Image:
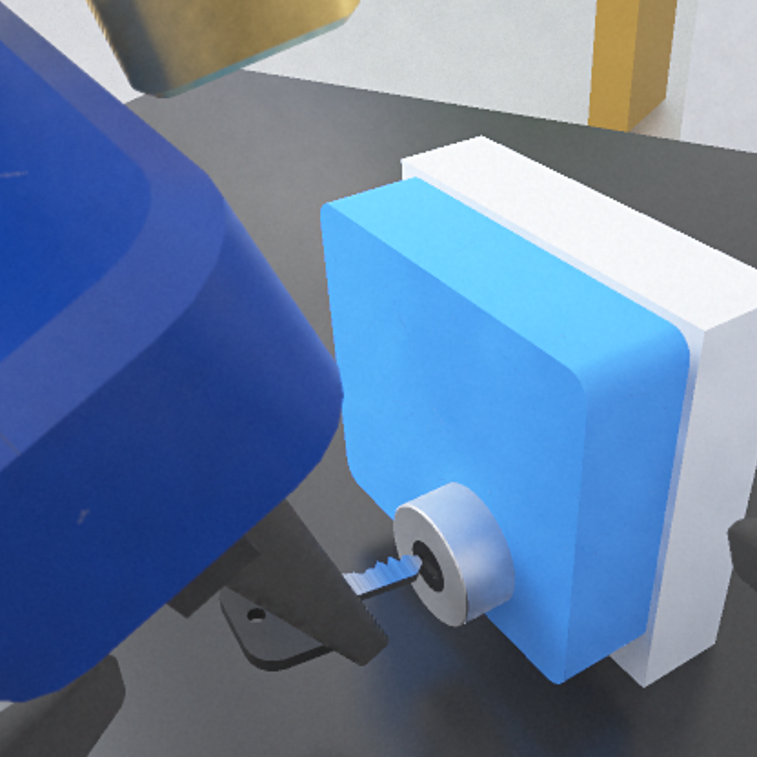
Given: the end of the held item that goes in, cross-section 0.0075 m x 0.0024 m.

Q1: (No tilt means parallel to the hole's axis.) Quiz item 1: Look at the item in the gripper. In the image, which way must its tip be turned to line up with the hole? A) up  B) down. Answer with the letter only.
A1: A

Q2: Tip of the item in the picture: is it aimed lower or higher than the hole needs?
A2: lower

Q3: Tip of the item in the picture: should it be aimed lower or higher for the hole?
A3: higher

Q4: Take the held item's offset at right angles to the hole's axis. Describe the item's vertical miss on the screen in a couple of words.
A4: Too far up

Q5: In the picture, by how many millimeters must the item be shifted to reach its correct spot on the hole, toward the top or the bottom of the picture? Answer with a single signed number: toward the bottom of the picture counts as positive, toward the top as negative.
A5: +2 mm

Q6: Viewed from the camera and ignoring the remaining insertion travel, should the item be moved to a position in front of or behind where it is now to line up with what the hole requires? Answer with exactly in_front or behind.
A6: behind

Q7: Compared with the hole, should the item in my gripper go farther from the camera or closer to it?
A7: It should go farther from the camera.
